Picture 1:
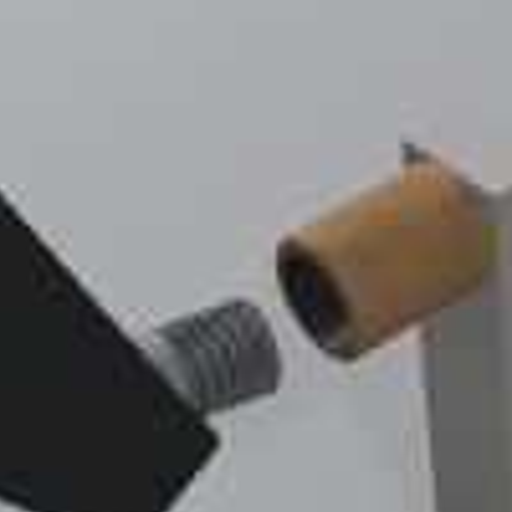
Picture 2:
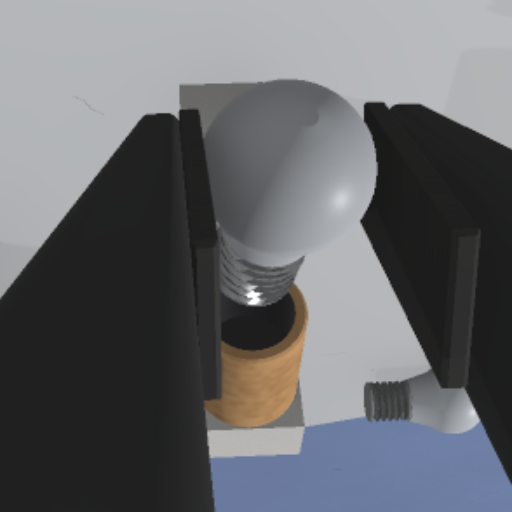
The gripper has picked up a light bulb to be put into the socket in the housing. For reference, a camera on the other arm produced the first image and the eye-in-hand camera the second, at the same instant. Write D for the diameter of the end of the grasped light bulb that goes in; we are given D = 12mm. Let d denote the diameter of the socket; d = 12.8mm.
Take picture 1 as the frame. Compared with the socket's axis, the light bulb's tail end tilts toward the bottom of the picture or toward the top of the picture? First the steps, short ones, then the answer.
Leading end at (257, 345)
10 mm back along its center line: (180, 374)
If it were straight, that would be at (186, 386)
The difference has a component of 14.1 px toward the top of the picture
At about 8.98 px/mm, that's 14.1 / 8.98 = 1.6 mm
Its tail end leans asin(1.6 / 10) = 9° that way, so its leading end points toward the bottom of the picture
Answer: Up
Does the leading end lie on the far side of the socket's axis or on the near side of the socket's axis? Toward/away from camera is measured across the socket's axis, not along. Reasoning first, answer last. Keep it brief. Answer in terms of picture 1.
Picture 1: leading end at (257, 345), socket at (315, 301)
Picture 2: leading end at (252, 269), socket at (250, 310)
Let g be the gap along the axis, d the offset away from picture 1's camera, and s the offset downward in picture 1
s ≈ 0.9 mm
In picture 1 it looks 8.3 mm out along the axis: 0.91 g + 0.42 d = 8.3
In picture 2 it looks -0.2 mm across the axis (right is positive): 0.61 d - 0.79 s = -0.2
Solving: g = 8.7 mm, d = 0.8 mm
Answer: Far side
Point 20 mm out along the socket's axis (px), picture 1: (175, 383)
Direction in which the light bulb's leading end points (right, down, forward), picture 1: [0.77, -0.31, 0.56]
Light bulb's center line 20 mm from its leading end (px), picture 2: (279, 190)
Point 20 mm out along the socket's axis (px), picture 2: (257, 227)
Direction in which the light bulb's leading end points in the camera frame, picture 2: [-0.11, 0.55, 0.83]
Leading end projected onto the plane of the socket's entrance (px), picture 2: (249, 303)
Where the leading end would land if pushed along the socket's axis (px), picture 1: (317, 309)
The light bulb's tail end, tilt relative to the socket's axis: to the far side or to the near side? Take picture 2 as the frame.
Near side
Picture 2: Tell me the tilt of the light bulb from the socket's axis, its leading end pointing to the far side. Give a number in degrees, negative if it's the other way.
5
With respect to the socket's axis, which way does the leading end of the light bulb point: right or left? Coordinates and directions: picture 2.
Left
